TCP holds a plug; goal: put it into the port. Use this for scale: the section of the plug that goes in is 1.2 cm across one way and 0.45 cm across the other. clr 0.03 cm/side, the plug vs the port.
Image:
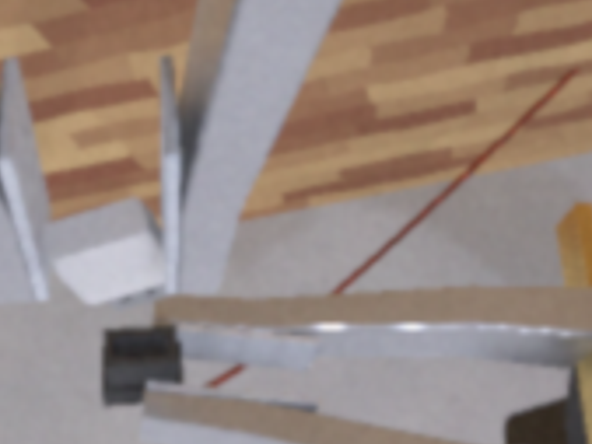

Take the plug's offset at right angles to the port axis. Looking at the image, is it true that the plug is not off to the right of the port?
No

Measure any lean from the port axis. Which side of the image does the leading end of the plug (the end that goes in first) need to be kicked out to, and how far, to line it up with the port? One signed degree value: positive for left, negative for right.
10.8°

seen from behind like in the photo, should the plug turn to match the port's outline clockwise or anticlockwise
clockwise

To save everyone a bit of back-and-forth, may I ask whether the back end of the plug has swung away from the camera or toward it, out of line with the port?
Toward

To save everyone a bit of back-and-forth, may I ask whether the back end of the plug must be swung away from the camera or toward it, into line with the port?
Away

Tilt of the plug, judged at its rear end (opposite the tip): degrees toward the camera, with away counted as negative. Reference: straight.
7.7°

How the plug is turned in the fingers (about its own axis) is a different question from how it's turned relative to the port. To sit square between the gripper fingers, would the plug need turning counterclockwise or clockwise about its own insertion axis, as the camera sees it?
Clockwise

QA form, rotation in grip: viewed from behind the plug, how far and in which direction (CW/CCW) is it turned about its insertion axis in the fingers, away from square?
11.5° CCW
